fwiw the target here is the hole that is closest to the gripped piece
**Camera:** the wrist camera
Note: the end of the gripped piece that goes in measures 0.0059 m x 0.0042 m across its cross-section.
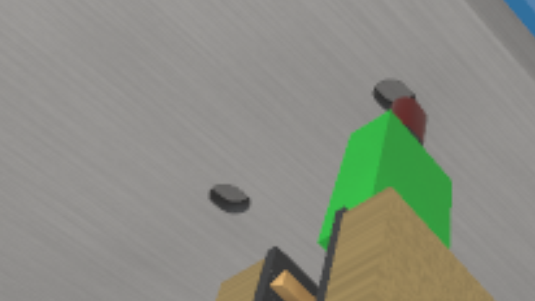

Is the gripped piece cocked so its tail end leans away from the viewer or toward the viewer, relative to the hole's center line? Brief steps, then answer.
If it were straight, the gripped piece would be seen about 40° from end-on
It's seen about 32° from end-on
Its tail end leans 40 - 32 = 8° toward the viewer, so its tip points away from the viewer
So: toward
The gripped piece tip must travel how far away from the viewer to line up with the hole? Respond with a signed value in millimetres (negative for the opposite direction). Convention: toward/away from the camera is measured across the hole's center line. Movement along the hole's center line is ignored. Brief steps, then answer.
Tip at [409, 112], hole at [394, 96]
Gap along the axis ≈ 0.6 mm
Pushed straight in, it lands at [409, 109]
Its miss has a component of 13.2 px away from the viewer
Scale that way ≈ 5.46 px/mm
Offset = 13.2 / 5.46 = 2.4 mm
So: -2.4
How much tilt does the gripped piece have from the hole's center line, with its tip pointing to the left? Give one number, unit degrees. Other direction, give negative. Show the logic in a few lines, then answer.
Tip at [409, 112]
10 mm back along its center line: [403, 151]
If it were straight, that would be at [412, 158]
The difference has a component of 8.8 px to the left
At about 7.28 px/mm, that's 8.8 / 7.28 = 1.2 mm
Its tail end leans asin(1.2 / 10) = 7° that way, so its tip points to the right
So: -7
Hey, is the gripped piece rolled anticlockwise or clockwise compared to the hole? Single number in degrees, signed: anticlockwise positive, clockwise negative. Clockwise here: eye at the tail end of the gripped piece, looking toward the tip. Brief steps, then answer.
Across its tip, its midline runs from [396, 98] to [421, 126]
Matched to the hole, that would run from [396, 98] to [421, 126]
So it's rolled about 0°
So: 0
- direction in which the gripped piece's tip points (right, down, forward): [0.00, -0.64, 0.77]
